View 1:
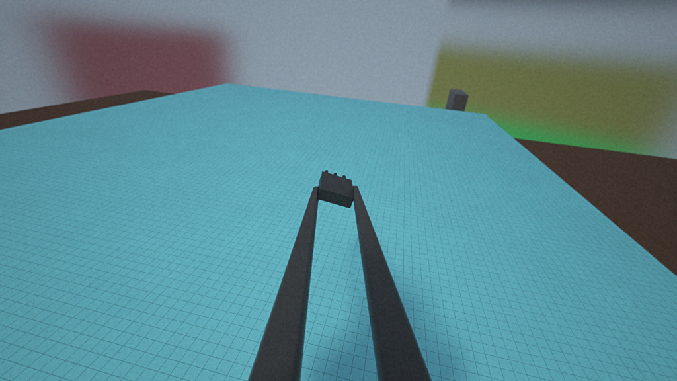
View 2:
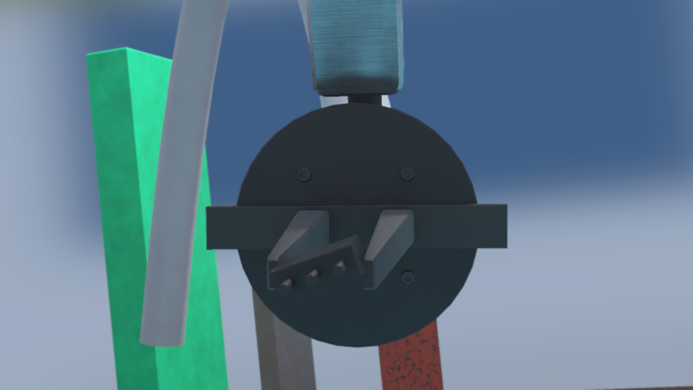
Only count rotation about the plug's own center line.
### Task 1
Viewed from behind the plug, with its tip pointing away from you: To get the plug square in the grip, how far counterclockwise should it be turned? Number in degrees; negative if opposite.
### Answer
19
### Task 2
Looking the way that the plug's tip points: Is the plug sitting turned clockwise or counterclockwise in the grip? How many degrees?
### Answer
clockwise, 19°
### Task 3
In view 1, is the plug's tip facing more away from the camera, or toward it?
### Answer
away
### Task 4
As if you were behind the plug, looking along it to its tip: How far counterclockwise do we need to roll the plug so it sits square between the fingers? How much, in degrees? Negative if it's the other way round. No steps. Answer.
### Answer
19
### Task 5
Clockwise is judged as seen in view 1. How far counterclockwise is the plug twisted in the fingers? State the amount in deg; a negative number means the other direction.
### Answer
-19
